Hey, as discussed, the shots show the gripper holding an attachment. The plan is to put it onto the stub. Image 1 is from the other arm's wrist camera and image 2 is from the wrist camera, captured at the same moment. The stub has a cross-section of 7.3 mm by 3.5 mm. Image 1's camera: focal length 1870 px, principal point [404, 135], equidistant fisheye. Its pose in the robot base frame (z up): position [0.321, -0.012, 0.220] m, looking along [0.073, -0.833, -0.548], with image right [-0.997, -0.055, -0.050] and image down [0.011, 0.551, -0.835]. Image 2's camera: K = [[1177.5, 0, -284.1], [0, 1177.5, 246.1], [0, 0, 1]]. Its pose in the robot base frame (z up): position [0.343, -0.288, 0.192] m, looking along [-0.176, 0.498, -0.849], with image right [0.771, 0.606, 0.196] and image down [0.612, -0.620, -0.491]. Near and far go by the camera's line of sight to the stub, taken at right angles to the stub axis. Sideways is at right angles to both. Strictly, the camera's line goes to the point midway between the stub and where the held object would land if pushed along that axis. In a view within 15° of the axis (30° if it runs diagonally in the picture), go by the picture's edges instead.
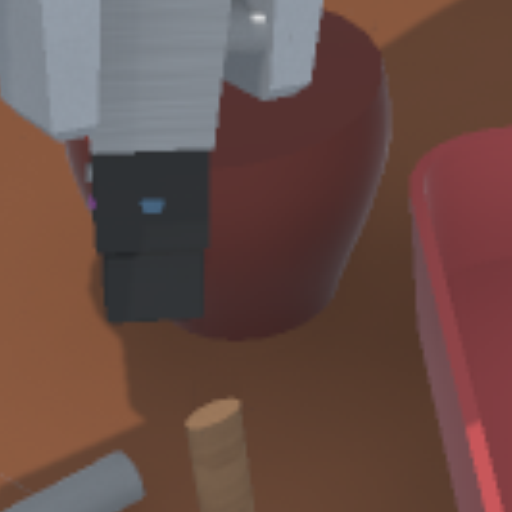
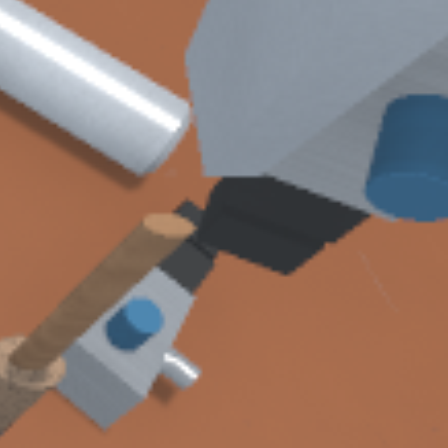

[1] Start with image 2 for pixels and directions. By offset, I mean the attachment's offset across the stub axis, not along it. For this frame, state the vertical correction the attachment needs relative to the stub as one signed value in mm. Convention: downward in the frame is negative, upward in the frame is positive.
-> +7.1 mm
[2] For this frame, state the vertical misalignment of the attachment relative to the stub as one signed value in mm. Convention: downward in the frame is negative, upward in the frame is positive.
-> -7.1 mm
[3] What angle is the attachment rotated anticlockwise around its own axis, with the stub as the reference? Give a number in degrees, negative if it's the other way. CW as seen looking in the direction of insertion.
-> -24
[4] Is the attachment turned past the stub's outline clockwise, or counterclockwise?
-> clockwise
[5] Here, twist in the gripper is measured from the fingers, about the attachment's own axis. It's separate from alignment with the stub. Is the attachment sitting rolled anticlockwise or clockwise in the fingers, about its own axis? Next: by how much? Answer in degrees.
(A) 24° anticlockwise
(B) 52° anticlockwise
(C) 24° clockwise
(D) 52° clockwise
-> C
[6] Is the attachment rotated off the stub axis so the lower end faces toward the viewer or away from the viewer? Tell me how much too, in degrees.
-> 14° away
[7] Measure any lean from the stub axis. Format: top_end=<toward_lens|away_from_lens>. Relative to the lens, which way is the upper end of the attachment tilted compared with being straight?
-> top_end=toward_lens
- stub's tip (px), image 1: [212, 413]
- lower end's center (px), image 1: [153, 308]
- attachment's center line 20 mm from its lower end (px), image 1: [149, 146]
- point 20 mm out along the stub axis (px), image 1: [192, 278]
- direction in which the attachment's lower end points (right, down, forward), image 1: [-0.03, 0.94, 0.34]
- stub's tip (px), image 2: [169, 224]
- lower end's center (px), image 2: [248, 232]
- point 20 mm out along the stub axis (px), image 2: [259, 137]
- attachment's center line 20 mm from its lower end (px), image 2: [330, 158]
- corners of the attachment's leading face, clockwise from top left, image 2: [210, 188], [303, 223], [288, 278], [193, 241]
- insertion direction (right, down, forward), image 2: [-0.20, 0.49, 0.85]
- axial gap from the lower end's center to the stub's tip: 0.0118 m
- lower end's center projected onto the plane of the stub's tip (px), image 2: [194, 279]
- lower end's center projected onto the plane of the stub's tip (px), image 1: [166, 385]
